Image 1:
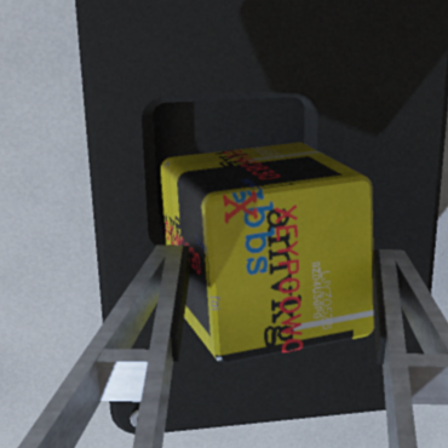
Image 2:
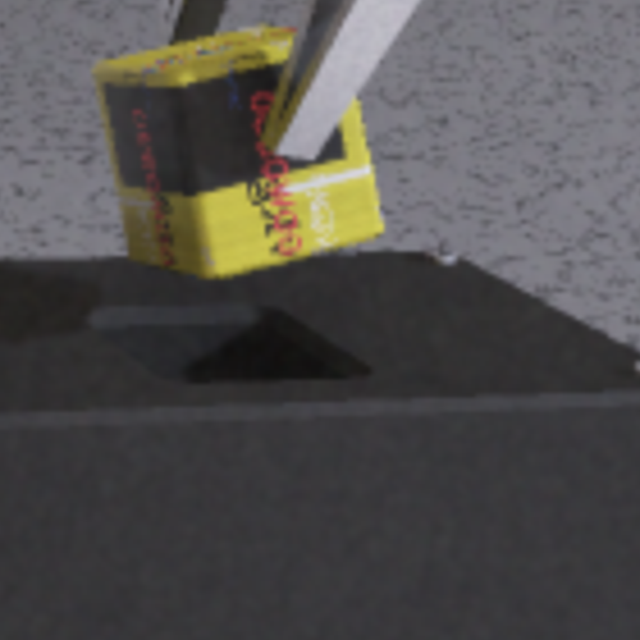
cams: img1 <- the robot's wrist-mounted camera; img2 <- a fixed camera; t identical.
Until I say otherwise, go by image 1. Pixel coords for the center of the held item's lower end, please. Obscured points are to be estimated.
(239, 222)
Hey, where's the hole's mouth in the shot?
(232, 173)
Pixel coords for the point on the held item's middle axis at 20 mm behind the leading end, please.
(285, 261)
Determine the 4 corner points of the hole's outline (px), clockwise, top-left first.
(152, 107), (306, 101), (304, 233), (159, 242)
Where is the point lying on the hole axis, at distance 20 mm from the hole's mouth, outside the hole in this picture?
(246, 236)
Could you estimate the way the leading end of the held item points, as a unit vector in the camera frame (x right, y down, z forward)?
[-0.40, -0.24, 0.88]
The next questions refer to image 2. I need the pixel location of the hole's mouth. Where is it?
(222, 341)
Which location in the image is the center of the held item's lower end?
(254, 249)
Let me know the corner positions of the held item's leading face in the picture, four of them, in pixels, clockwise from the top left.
(131, 262), (293, 221), (383, 236), (211, 280)
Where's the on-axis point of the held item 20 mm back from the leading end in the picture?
(221, 80)
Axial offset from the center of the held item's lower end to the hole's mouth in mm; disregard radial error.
11 mm
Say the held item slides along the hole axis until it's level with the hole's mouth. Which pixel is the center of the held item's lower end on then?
(244, 341)
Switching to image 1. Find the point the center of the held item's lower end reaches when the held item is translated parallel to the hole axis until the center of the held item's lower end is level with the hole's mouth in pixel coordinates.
(231, 188)
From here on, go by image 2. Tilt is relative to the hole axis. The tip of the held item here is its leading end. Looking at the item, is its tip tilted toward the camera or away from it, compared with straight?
toward
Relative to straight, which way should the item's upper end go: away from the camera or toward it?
Its upper end should go toward the camera.
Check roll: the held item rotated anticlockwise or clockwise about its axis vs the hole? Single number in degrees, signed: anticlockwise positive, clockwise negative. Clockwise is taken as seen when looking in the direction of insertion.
0
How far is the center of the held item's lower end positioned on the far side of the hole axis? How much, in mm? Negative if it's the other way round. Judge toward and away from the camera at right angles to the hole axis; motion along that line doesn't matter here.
1
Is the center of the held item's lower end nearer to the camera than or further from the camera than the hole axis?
Further
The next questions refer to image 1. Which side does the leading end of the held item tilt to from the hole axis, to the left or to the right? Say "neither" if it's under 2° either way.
Left
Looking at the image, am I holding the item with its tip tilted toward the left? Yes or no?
Yes
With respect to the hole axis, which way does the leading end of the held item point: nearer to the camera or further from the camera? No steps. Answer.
Further
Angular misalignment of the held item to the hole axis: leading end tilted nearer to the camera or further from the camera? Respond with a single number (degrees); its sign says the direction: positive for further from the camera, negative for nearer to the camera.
10
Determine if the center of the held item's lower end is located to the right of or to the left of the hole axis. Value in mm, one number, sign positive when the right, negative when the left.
-1
